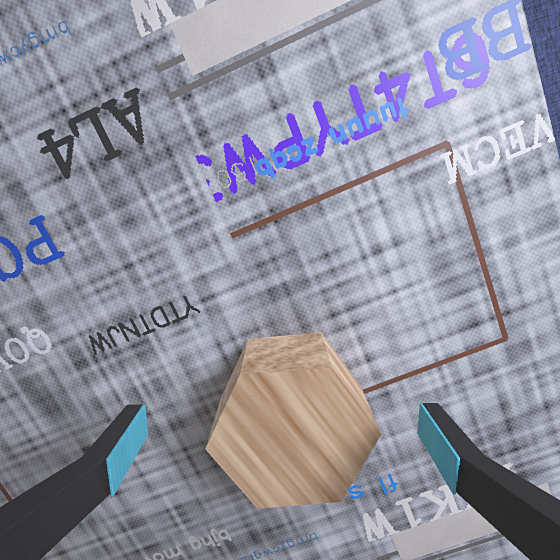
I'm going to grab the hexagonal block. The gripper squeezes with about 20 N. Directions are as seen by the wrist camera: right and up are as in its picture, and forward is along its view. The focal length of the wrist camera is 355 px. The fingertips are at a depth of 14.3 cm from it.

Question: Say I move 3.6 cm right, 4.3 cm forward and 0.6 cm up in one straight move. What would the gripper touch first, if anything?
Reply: The hexagonal block
